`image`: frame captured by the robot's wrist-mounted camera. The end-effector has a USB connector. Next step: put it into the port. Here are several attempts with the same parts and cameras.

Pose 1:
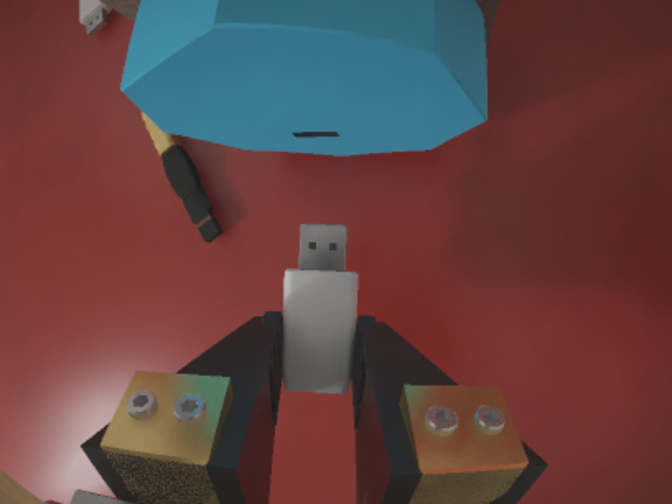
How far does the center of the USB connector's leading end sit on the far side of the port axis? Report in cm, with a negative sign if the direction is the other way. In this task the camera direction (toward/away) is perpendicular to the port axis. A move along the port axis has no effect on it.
-0.20
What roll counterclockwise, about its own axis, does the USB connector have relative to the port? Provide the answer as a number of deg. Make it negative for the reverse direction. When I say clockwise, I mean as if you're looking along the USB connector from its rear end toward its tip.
-12
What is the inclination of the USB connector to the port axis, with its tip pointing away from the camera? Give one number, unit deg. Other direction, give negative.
4
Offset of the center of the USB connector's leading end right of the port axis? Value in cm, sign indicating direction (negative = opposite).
0.39
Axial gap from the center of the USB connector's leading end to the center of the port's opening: 2.53 cm

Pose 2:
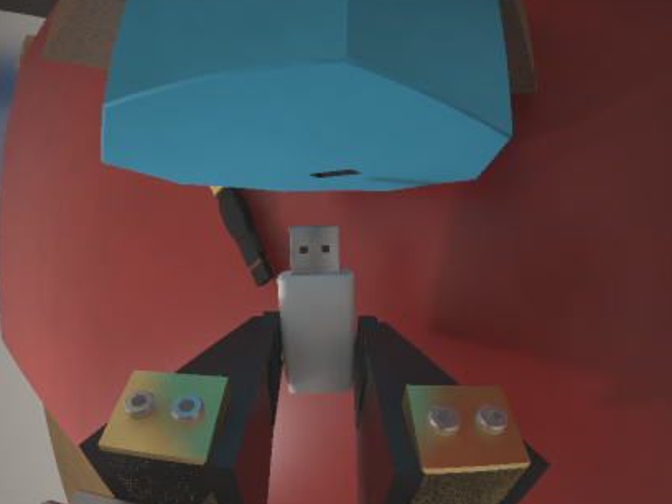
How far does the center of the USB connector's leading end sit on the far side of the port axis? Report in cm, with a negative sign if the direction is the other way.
0.47
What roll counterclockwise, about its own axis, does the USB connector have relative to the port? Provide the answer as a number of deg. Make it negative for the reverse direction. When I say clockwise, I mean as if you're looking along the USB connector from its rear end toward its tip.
-35
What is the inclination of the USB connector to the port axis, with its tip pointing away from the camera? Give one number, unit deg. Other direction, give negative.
-8
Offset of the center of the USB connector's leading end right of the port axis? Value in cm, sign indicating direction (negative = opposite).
-0.45
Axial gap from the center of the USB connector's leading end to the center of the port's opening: 1.23 cm

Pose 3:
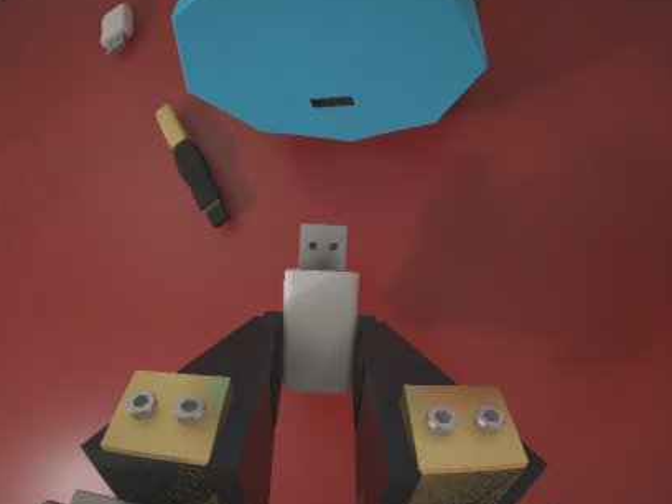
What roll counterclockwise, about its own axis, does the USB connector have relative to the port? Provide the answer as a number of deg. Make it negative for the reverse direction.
-12
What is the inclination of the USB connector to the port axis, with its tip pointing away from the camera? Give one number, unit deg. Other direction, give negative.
-10
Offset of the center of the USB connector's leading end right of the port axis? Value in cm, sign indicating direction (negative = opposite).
-0.02
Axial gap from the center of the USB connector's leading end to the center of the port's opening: 3.93 cm

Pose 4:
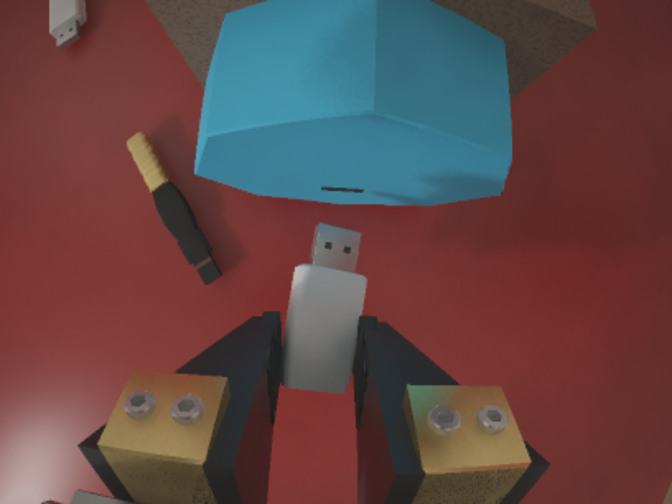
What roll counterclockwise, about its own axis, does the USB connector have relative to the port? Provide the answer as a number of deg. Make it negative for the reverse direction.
-15
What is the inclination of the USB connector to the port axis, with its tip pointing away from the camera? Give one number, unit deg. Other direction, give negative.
8
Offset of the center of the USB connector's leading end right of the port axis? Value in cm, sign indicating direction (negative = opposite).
-0.04
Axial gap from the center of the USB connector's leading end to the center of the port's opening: 1.27 cm

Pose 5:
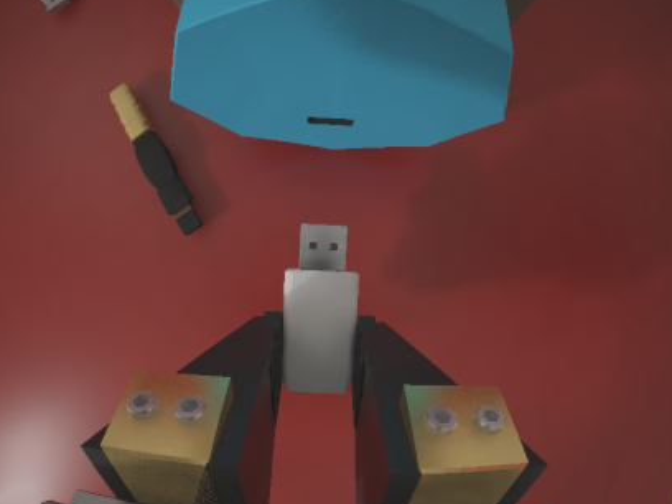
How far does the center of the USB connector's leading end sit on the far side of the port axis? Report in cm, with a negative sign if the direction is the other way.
0.00
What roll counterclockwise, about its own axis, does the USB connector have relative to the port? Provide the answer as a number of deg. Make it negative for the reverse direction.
0
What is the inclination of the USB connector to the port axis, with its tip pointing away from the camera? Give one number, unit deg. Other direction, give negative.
0
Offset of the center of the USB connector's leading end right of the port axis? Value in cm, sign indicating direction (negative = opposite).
0.00
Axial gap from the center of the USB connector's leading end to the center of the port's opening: 2.94 cm

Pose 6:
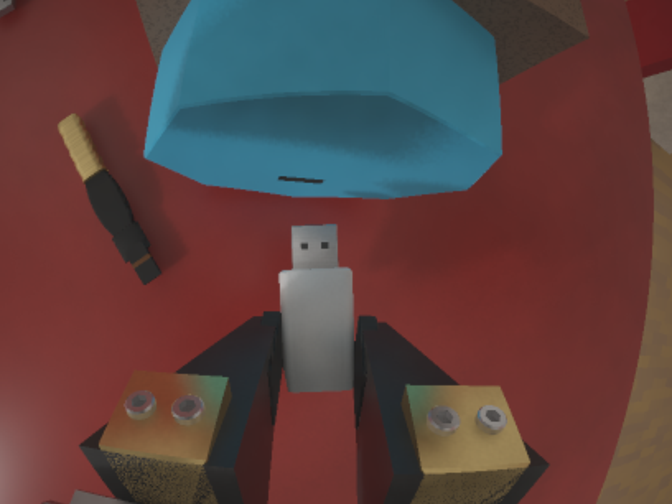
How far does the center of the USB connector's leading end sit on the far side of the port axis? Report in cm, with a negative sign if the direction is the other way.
-0.09
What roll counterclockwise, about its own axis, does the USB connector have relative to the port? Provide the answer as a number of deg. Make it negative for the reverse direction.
13
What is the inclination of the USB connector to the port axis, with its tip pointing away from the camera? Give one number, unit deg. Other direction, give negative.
5
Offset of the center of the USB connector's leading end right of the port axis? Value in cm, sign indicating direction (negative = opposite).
0.43
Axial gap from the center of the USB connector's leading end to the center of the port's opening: 1.29 cm

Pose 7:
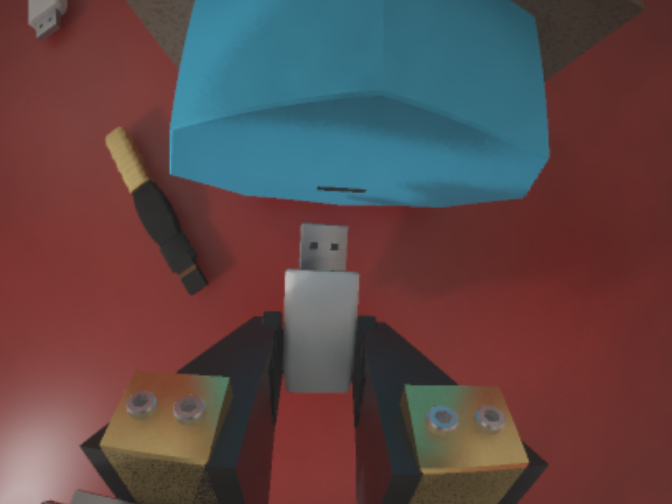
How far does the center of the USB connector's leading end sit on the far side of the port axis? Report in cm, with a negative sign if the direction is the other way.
0.23
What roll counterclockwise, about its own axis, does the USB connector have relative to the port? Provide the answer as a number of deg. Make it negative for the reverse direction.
-6
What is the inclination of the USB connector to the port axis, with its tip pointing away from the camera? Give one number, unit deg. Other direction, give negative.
0
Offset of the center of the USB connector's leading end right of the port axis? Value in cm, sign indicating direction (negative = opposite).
-0.38
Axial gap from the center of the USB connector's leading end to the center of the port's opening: 0.92 cm
